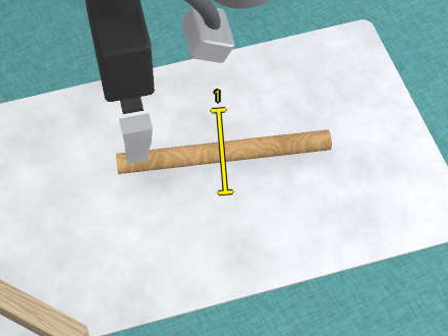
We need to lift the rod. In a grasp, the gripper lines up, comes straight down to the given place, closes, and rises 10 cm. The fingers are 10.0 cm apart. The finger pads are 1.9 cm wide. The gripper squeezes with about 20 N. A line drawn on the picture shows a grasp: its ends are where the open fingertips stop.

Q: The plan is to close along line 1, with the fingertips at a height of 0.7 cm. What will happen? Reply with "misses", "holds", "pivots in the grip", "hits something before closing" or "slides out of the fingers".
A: holds
